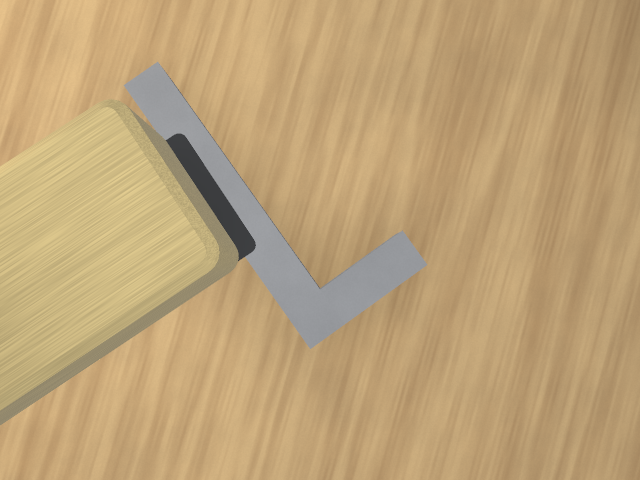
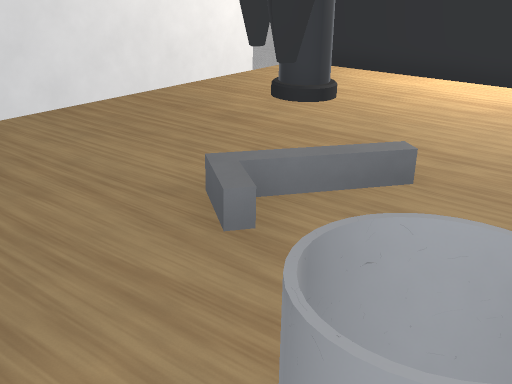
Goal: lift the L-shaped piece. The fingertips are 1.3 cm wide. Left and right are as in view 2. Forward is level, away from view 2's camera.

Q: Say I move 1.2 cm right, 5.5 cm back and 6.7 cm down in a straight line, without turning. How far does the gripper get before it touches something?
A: All the way
